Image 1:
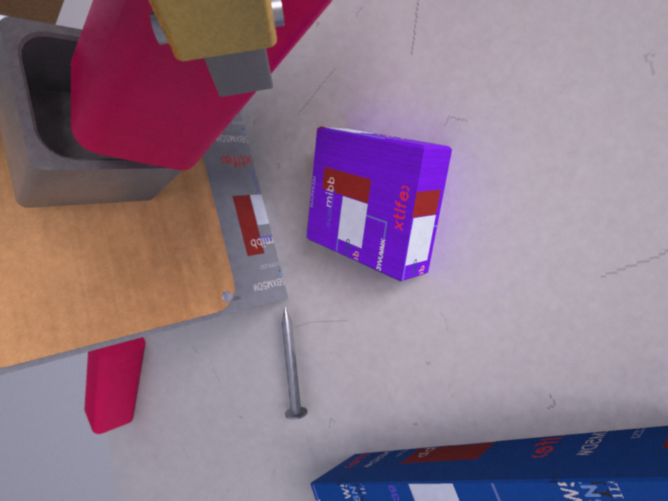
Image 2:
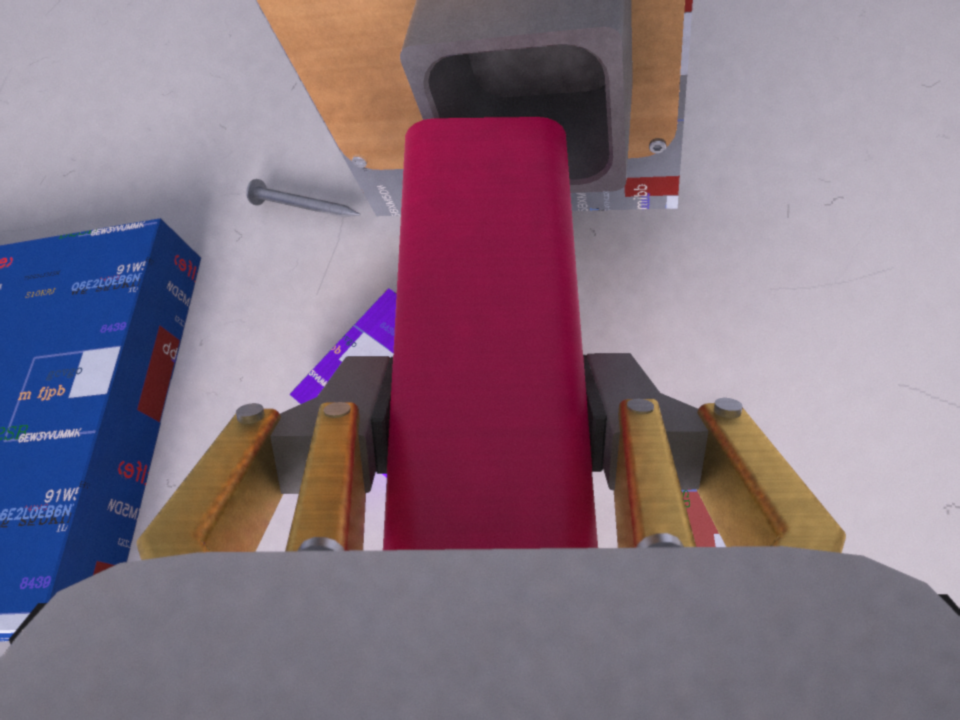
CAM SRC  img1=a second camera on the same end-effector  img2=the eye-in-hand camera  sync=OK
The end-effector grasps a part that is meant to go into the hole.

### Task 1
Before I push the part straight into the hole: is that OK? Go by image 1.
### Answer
No. Tilt the part's back end 8.9° toward the viewer, pivoting on its tip. Twist it 12.1° anticlockwise, as seen from its back end. Shift the part 9.9 mm to the left and 3.9 mm away from the viewer. Then slide it straight in.
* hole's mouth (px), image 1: (104, 98)
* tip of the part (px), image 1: (137, 112)
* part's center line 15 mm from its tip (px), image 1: (154, 82)
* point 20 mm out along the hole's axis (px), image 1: (121, 65)
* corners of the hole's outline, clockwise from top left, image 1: (16, 29), (152, 51), (178, 157), (44, 157)
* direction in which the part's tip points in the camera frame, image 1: [-0.64, 0.38, 0.67]
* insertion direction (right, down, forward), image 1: [-0.64, 0.24, 0.73]
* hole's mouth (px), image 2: (522, 126)
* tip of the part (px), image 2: (485, 174)
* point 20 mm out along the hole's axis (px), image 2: (511, 190)
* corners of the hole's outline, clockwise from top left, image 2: (417, 61), (602, 44), (610, 181), (462, 186)
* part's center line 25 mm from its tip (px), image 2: (486, 261)
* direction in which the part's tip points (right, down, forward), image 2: [-0.01, -0.91, 0.40]
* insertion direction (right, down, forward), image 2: [0.15, -0.89, 0.43]
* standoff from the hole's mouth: 9.2 mm
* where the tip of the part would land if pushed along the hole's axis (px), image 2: (491, 146)
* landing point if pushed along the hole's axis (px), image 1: (129, 125)
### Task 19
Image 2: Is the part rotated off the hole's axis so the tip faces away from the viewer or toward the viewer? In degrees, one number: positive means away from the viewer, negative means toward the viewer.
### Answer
-1.0
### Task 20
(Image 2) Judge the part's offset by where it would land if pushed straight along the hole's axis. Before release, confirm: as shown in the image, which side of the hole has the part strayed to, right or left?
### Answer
Left
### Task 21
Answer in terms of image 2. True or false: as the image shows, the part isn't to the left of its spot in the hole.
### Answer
False
